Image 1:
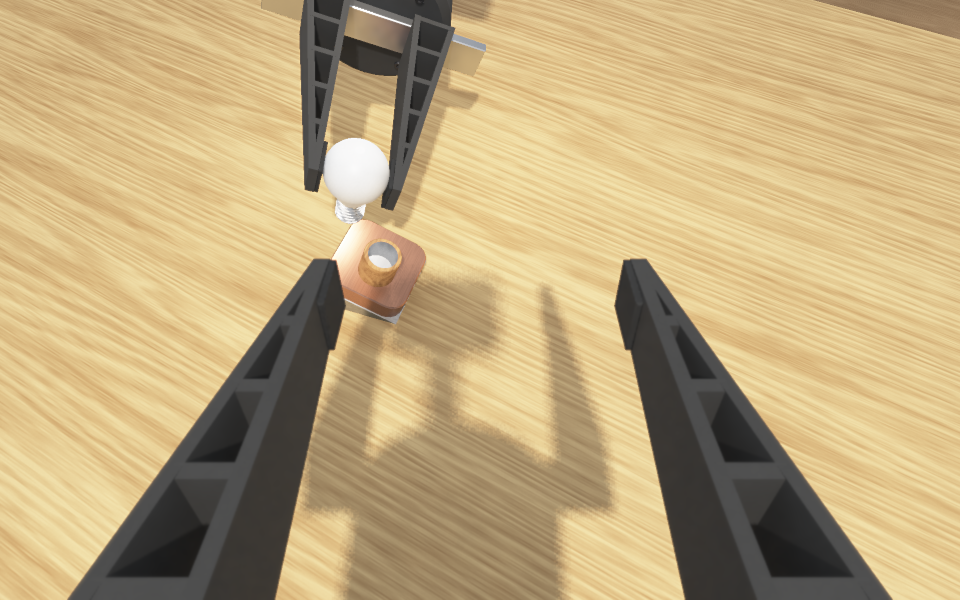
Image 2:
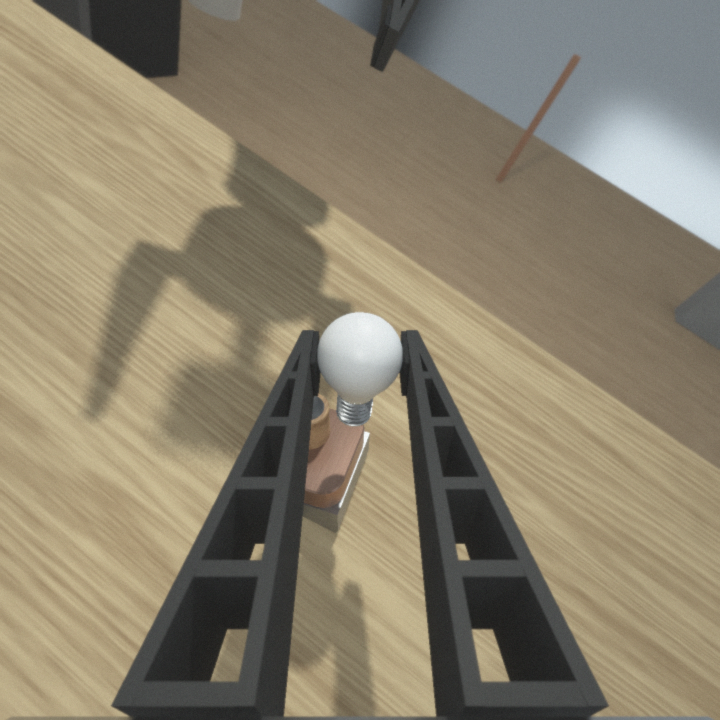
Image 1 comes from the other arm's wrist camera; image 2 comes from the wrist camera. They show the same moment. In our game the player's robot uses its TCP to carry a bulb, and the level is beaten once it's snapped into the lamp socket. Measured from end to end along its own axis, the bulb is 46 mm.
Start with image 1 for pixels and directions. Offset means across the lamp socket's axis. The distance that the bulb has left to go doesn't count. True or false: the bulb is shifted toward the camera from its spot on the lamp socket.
False

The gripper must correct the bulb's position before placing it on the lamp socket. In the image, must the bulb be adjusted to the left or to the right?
To the right

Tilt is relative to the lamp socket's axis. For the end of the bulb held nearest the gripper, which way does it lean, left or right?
left
